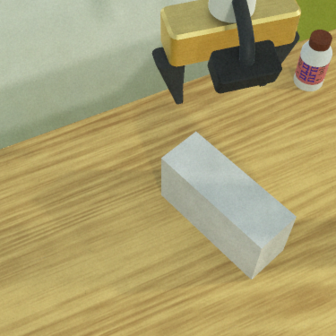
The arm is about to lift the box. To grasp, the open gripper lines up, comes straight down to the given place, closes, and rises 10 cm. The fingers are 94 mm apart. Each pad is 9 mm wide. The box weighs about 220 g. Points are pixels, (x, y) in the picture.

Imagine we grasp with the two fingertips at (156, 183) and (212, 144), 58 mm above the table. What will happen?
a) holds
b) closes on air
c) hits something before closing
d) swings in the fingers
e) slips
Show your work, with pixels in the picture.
Way in: clear.
The fingers overlap it by 32 mm from their tips.
Width at the pads: 59 mm
Once gripped, the pads press on it head-on.
Weight: about 220 g
Center of mass: (223, 205), 71 mm horizontally from the middle of where it's gripped
The pads can hold that.
Answer: a
